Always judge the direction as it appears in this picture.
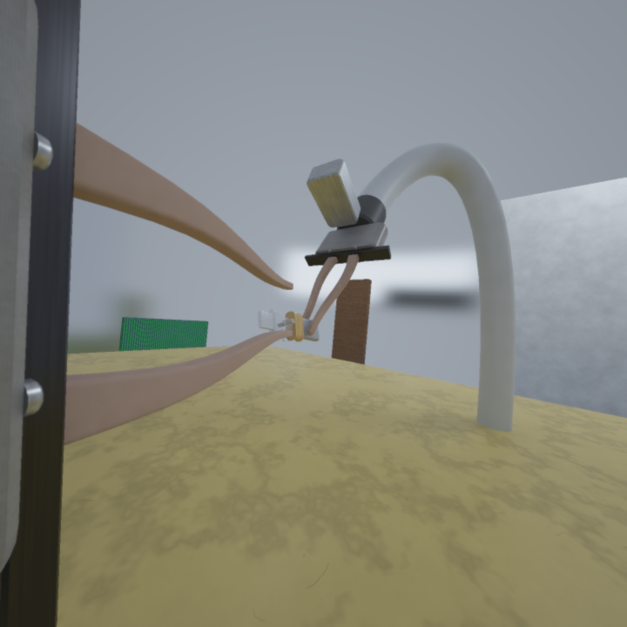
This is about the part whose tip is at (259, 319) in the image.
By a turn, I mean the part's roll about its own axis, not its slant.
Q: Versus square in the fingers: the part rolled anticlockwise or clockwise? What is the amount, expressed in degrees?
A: 15 degrees anticlockwise

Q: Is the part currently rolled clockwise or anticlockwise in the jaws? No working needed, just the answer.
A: Anticlockwise
